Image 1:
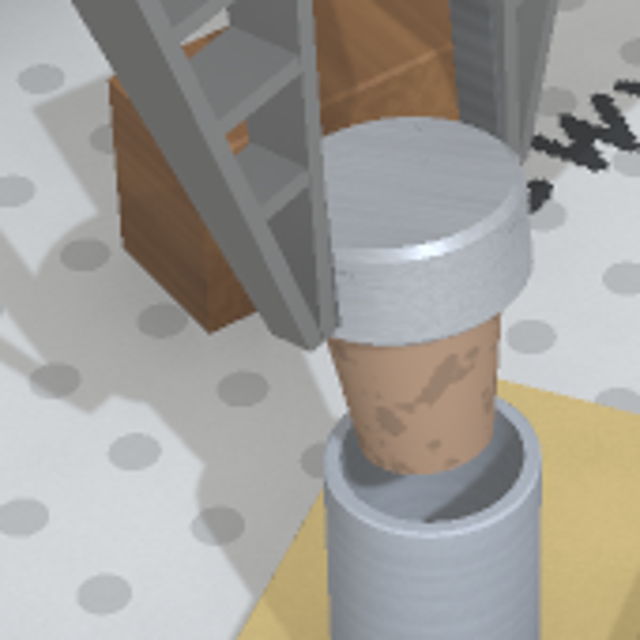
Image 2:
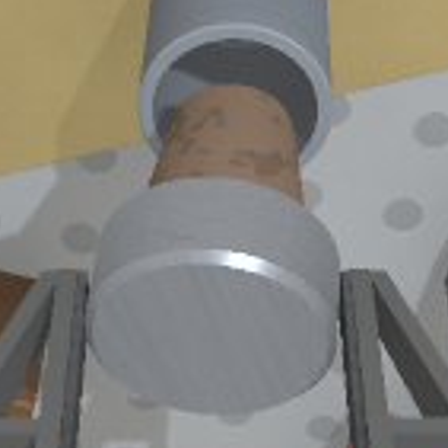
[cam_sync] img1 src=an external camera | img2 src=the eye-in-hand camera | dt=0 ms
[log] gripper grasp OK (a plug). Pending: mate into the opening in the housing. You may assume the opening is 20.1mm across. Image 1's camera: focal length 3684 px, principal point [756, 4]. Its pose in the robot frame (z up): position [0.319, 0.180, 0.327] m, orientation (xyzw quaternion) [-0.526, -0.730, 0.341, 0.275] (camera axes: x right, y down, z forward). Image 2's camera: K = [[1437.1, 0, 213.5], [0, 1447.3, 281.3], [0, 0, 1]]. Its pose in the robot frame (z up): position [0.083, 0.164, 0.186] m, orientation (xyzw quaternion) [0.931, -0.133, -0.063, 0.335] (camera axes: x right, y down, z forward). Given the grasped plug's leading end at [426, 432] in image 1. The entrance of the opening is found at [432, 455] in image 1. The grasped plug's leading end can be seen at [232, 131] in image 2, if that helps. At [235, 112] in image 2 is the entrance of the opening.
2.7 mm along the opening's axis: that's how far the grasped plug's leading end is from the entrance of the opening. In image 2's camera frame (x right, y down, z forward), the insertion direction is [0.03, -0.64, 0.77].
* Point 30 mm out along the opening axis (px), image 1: [428, 250]
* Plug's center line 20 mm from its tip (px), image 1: [408, 281]
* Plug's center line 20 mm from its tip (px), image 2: [219, 254]
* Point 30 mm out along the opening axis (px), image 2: [229, 270]
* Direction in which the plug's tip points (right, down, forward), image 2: [0.08, -0.74, 0.66]
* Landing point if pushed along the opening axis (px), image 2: [233, 118]
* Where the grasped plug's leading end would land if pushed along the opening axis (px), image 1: [426, 450]

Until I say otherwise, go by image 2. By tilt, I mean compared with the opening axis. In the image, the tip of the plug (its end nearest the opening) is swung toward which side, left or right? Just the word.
right

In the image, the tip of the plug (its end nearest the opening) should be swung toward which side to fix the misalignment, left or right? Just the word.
left

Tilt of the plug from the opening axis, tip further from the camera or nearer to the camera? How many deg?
9° nearer

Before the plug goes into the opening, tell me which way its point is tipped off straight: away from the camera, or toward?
Toward

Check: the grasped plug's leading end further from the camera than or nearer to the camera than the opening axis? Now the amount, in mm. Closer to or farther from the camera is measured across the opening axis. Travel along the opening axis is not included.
0.9 mm further

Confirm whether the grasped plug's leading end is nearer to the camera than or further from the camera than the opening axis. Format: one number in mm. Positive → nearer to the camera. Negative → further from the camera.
-0.9
